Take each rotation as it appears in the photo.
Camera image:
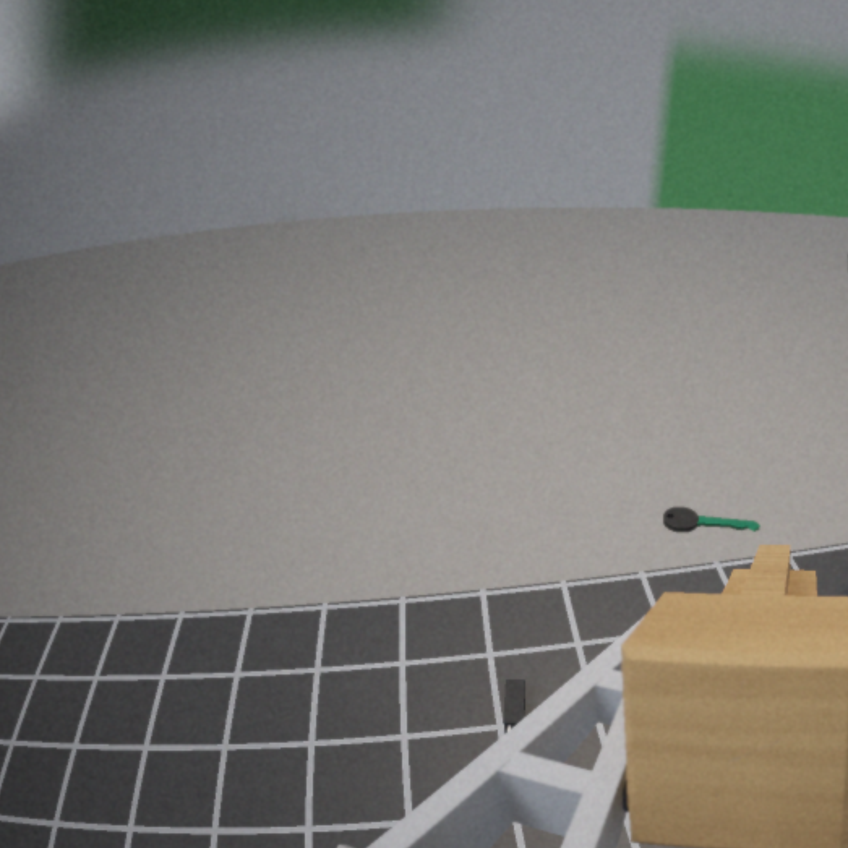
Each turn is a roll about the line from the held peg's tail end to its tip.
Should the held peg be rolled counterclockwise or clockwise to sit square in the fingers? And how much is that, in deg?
8 degrees clockwise

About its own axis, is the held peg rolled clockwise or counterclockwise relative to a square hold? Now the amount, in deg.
8 degrees counterclockwise
